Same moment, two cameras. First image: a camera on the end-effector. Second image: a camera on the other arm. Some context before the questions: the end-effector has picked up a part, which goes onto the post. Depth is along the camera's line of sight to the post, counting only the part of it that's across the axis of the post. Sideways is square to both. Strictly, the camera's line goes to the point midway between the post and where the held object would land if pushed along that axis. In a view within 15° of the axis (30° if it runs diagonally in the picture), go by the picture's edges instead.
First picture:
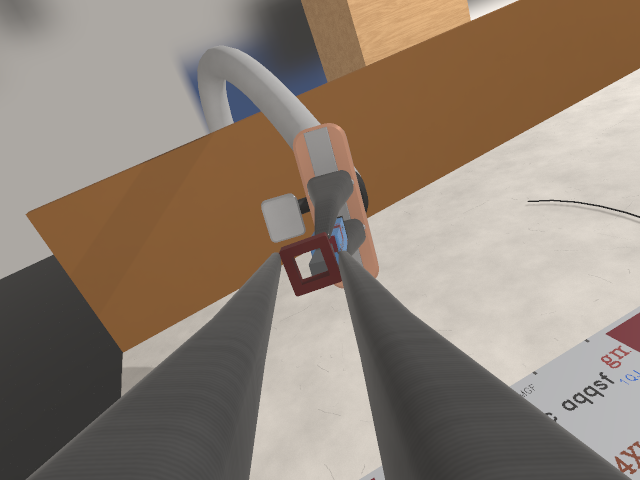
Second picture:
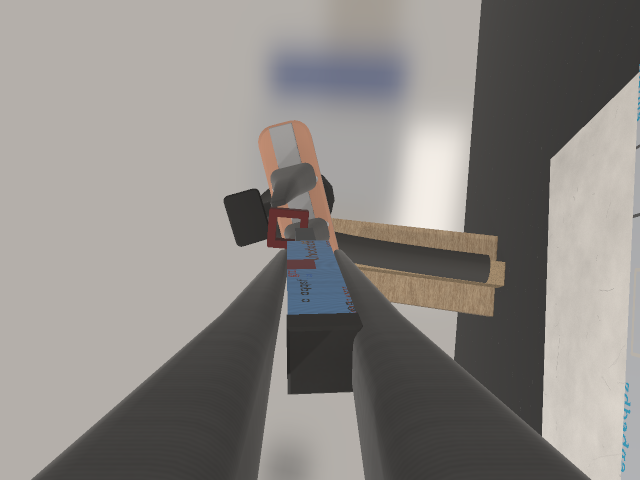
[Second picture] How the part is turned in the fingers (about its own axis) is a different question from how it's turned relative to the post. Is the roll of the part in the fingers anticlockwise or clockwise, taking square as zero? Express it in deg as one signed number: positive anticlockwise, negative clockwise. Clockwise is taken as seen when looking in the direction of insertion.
19
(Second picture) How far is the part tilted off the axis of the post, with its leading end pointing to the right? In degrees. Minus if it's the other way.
-3
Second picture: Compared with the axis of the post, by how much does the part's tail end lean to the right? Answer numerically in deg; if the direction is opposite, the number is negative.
3
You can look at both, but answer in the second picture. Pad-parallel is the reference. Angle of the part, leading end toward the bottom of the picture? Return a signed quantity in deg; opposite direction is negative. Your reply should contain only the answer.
2
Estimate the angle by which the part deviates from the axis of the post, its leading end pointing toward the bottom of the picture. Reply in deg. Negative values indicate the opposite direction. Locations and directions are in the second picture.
-4
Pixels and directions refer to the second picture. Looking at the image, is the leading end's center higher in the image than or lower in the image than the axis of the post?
Higher
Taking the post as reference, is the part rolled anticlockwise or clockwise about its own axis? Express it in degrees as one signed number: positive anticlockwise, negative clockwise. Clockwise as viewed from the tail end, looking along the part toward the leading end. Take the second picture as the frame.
5
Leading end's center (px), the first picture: [311, 261]
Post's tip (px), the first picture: [320, 271]
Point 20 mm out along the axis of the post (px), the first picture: [314, 287]
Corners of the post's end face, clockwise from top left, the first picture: [308, 264], [327, 260], [331, 278], [313, 282]
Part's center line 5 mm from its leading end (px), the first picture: [310, 265]
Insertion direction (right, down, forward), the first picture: [0.11, -0.17, 0.98]
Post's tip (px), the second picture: [303, 236]
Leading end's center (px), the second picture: [287, 229]
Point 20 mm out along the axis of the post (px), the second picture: [302, 225]
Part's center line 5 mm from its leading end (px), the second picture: [288, 227]
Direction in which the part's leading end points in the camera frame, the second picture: [0.01, 0.16, -0.99]
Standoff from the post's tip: 9.4 mm
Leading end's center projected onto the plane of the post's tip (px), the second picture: [287, 235]
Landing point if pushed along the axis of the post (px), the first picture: [314, 255]
